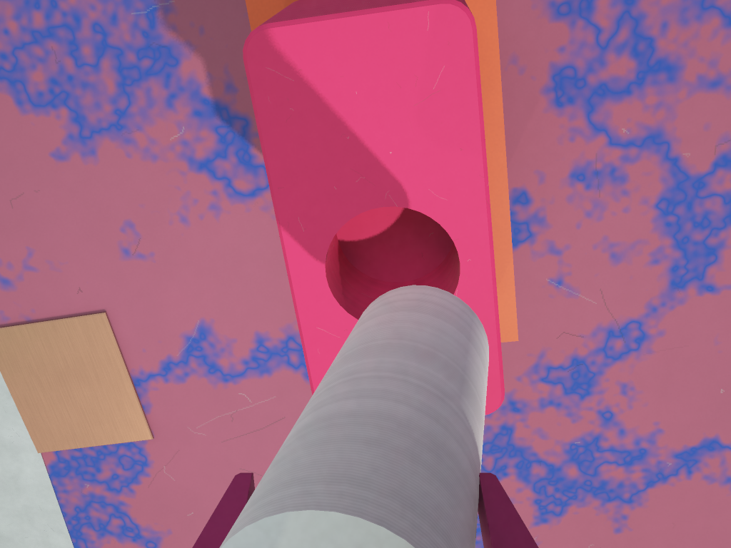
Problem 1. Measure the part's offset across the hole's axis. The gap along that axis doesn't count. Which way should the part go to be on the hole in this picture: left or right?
left

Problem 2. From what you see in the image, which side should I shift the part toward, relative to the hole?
The left

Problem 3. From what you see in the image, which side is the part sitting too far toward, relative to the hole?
The right

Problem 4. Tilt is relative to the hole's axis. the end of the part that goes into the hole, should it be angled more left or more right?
left

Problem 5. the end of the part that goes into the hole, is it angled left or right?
right

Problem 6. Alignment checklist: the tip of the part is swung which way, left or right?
right

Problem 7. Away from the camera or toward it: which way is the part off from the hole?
away

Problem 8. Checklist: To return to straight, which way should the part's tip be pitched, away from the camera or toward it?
The tip should be pitched 10° toward the camera.

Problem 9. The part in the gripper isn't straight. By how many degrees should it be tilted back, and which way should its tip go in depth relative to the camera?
10°, tip toward the camera

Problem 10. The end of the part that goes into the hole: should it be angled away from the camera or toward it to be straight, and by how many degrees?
Toward the camera, 10°
